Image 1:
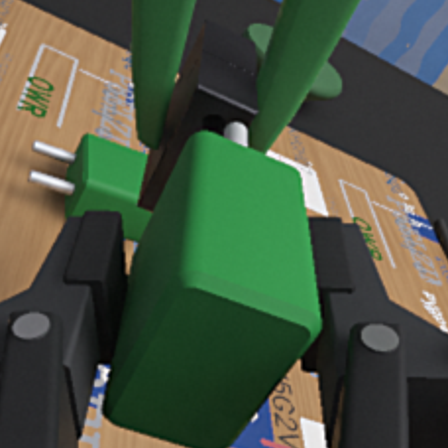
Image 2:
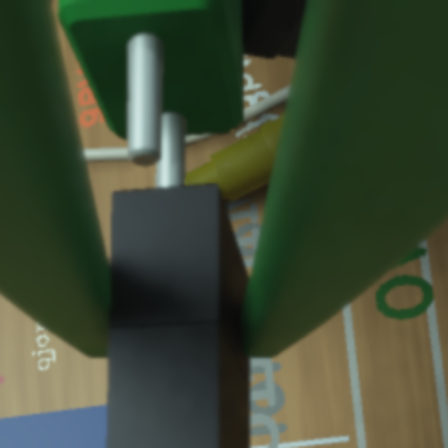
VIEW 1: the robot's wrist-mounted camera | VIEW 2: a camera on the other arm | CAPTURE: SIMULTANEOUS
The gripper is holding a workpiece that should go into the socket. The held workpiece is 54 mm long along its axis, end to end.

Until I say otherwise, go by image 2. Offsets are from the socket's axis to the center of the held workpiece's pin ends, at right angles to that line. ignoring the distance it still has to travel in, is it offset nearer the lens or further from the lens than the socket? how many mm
nearer the lens, 2.6 mm
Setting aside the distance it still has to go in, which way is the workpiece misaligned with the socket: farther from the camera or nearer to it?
Nearer
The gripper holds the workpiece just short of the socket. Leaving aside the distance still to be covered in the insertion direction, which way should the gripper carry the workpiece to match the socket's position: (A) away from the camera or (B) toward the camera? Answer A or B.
A
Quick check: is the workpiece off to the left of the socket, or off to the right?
It's off to the left.
